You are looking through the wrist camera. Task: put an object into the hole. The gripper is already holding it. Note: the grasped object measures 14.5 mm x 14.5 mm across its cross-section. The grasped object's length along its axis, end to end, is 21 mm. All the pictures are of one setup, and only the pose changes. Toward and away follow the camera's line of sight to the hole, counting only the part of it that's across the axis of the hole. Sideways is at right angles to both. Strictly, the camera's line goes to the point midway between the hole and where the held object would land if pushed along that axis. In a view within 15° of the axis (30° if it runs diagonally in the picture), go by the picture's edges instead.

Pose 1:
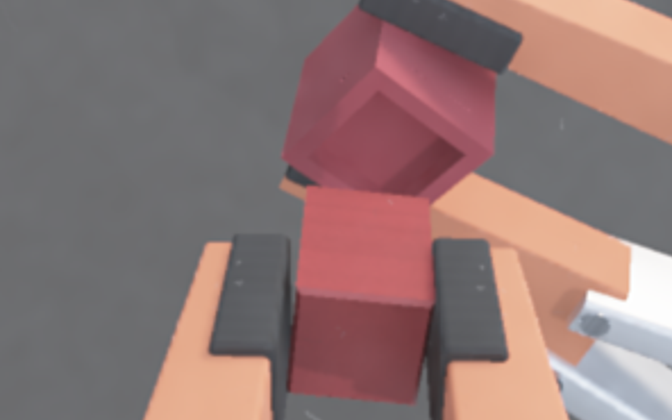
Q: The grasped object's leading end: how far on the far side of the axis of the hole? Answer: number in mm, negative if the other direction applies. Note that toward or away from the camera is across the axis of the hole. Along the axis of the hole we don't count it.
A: -1
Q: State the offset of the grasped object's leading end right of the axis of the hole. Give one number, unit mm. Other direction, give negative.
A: -2
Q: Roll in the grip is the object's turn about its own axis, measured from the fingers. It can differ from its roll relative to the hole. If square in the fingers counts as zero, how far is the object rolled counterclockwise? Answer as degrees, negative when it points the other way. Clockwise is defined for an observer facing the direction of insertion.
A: -6
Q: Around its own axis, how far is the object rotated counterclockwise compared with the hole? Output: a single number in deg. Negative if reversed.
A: 33
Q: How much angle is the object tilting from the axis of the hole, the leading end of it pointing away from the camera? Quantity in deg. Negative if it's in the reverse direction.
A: 10

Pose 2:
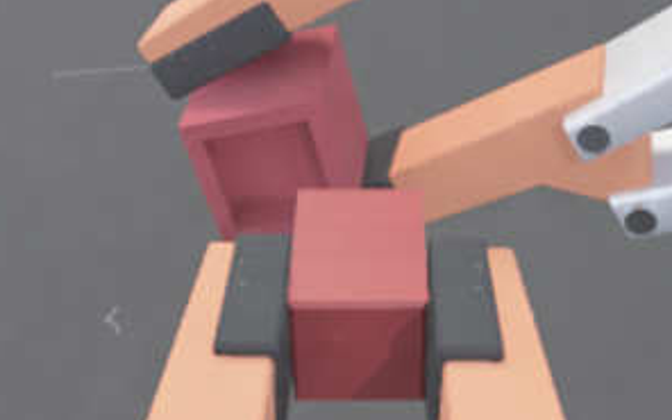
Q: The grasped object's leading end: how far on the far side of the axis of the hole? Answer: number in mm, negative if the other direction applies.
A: -7
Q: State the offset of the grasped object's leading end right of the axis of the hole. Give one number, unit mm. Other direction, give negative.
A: 13
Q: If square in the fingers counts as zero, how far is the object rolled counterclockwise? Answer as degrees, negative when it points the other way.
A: 2
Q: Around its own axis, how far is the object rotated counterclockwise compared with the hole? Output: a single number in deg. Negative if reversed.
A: -13
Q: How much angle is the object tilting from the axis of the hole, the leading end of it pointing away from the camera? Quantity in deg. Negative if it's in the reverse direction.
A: -1

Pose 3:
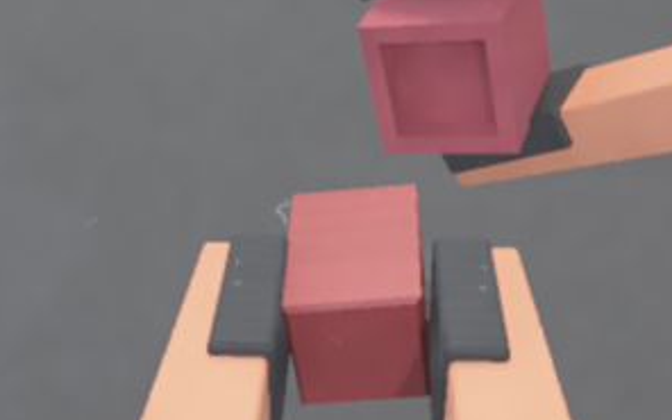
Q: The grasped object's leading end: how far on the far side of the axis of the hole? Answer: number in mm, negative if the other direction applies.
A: 3
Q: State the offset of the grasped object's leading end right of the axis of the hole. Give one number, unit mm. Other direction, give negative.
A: 0
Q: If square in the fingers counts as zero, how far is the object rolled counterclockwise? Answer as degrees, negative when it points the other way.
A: 7
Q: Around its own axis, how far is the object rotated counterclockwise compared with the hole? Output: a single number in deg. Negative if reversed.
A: -5
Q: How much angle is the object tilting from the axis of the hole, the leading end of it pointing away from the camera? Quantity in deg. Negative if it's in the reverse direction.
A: 8

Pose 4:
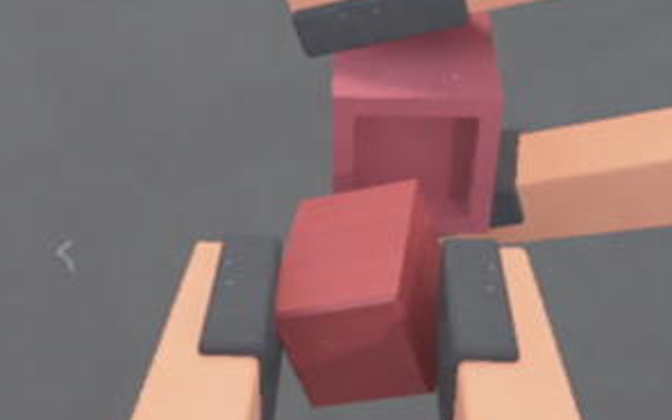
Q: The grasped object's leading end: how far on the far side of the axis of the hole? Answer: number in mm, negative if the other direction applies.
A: 4
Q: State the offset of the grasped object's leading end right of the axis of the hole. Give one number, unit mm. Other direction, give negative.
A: -5
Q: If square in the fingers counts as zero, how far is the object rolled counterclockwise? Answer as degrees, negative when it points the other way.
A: 19
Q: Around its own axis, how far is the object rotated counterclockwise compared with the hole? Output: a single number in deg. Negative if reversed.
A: 19
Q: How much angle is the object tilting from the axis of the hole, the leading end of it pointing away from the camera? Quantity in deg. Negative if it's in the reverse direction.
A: 0

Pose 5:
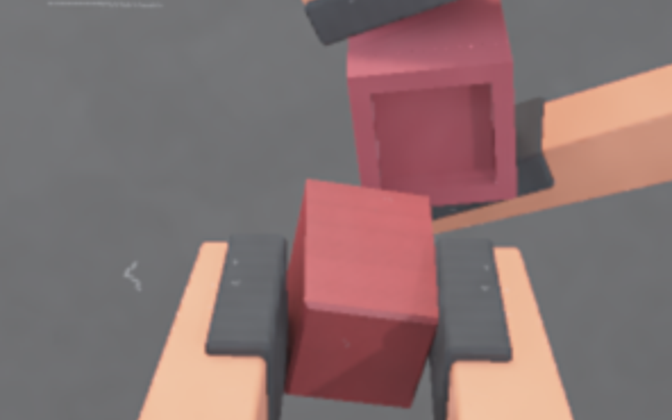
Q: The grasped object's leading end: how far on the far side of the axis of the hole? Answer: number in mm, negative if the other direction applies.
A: 4
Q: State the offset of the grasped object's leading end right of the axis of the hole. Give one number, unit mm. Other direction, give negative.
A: -10
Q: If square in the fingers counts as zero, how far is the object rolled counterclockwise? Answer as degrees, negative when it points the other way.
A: -10
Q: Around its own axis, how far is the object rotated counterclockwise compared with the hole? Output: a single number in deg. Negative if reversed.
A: -18
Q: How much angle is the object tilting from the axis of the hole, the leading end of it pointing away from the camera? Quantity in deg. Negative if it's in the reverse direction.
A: -4
